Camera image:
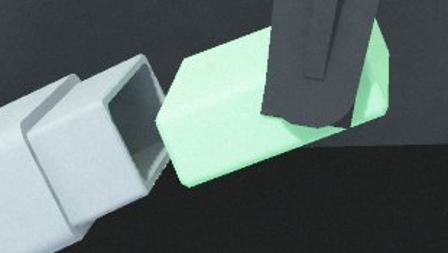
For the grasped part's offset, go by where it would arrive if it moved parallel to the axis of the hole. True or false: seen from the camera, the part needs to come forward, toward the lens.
False
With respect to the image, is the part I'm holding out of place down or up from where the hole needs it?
down
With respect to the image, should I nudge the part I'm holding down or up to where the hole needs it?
up
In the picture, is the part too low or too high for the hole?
It's too low in the picture.
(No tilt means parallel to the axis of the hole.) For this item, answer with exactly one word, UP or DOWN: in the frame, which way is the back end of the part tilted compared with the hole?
DOWN
